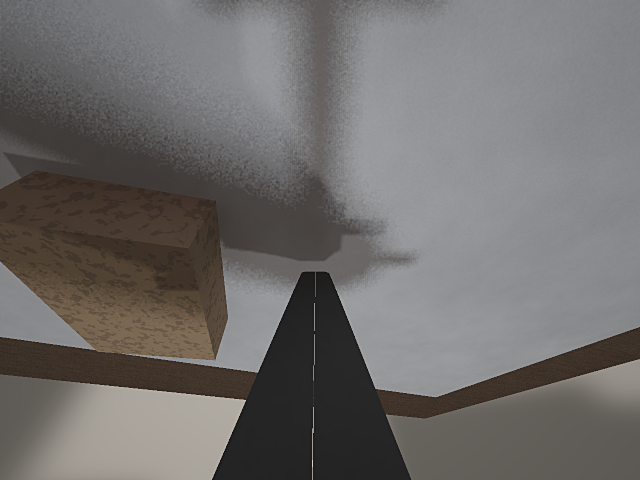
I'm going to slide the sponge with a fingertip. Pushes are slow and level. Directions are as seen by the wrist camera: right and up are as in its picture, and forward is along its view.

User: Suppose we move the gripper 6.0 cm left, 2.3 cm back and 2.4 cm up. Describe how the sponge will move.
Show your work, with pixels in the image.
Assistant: The push goes from (315, 275) to (168, 225).
In the image, it goes mostly left.
The center of mass is at (147, 288). Projected to the push's height, it's at (150, 282).
The push's line passes above the center of mass.
Pushing left, above the center of mass, turns it counterclockwise.
Answer: It slides, and turns counterclockwise by about 20° (seen from above).

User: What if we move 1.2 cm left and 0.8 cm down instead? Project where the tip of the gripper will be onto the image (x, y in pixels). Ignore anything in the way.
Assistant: (292, 290)

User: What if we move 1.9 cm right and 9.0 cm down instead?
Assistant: (352, 451)

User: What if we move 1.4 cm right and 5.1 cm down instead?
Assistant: (342, 375)
